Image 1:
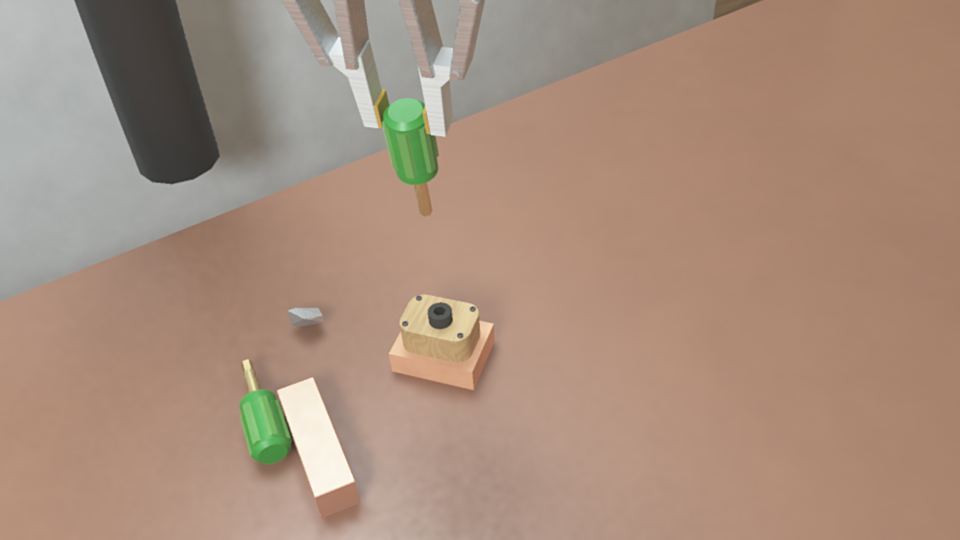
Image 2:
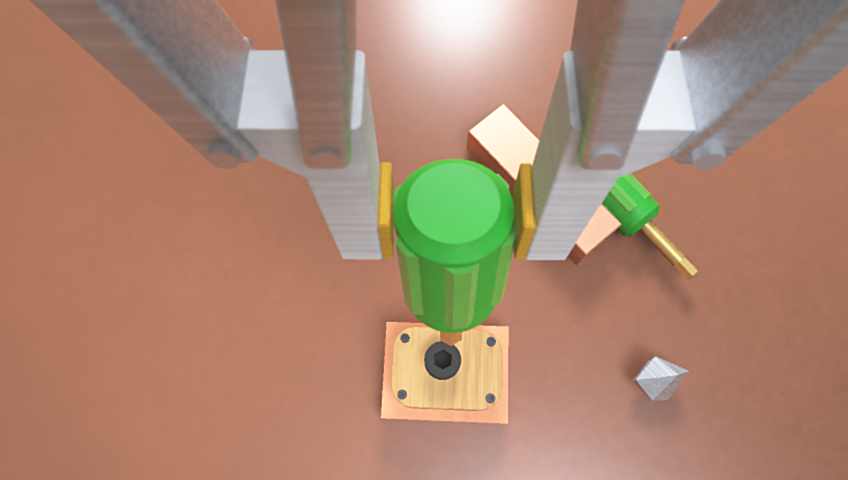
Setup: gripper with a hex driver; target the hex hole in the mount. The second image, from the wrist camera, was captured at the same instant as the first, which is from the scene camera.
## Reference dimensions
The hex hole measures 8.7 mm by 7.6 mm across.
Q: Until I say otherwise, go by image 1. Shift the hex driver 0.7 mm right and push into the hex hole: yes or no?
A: No. Swing the hex driver's top 3 deg right and 10 deg away from the camera, pivoting on its tip. Twist it 2 deg clockwise, as seen from its top. Then make that move, and guide it straight in.

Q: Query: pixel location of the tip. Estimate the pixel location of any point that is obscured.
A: [426, 212]

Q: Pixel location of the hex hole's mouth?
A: [439, 310]

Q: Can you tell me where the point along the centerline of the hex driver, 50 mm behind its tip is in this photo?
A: [414, 155]

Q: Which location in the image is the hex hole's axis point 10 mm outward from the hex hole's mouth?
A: [438, 300]

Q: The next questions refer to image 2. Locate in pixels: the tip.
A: [450, 334]

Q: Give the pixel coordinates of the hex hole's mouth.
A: [442, 359]

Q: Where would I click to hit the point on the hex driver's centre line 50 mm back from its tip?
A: [452, 271]

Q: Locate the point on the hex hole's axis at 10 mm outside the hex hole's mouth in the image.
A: [443, 357]

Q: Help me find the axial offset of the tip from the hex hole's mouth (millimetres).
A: 86.1 mm

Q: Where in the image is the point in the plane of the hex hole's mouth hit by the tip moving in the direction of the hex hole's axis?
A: [444, 359]

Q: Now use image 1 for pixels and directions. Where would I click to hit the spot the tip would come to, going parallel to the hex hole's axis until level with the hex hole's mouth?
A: [438, 310]

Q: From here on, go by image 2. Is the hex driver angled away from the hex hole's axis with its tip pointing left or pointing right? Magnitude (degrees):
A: right, 1 deg
